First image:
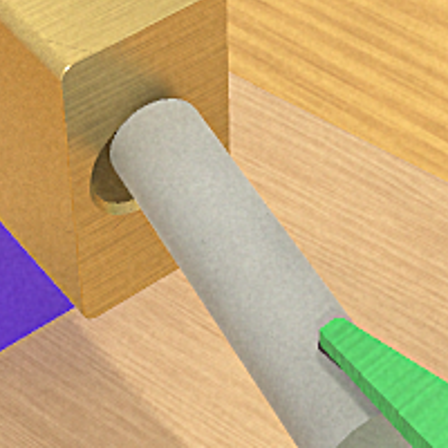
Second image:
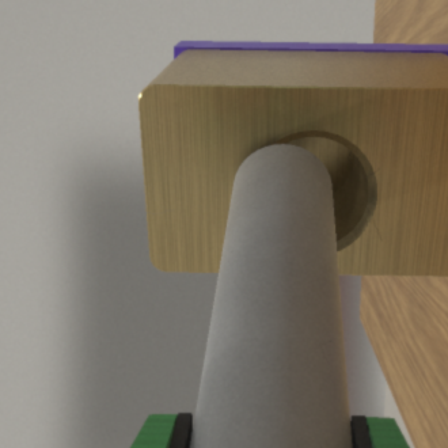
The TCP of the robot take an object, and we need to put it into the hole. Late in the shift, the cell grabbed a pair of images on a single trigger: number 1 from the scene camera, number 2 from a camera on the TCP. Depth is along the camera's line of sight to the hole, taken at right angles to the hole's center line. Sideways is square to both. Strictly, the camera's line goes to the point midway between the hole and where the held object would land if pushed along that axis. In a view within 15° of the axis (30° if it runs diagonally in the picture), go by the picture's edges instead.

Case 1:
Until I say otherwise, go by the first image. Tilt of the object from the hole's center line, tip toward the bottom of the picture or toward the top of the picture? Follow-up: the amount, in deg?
8° up

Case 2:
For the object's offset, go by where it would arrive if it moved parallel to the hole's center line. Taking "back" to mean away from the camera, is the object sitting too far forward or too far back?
too far forward

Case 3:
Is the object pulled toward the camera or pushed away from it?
pulled

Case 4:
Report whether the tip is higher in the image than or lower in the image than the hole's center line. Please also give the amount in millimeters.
5.3 mm higher

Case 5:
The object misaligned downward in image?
No

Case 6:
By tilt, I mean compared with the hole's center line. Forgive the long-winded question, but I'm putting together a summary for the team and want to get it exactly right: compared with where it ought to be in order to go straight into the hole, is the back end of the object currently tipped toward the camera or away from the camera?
Toward

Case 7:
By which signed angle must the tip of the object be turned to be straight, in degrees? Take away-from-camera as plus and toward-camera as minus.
-6°
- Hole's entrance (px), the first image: (145, 159)
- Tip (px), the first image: (155, 139)
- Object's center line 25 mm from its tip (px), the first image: (201, 205)
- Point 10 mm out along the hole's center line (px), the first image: (168, 182)
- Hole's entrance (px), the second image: (312, 196)
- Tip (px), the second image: (282, 190)
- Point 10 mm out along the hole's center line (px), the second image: (313, 209)
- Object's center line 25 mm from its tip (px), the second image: (280, 243)
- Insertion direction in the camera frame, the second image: [0.01, -0.47, 0.88]
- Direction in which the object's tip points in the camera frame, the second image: [0.03, -0.61, 0.79]
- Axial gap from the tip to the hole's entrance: 2.3 mm
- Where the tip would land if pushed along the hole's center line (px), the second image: (282, 188)
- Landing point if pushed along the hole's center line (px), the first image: (150, 134)

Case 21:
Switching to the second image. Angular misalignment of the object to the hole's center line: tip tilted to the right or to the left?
Right

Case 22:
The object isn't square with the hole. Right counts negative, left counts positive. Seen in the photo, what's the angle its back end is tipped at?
2°
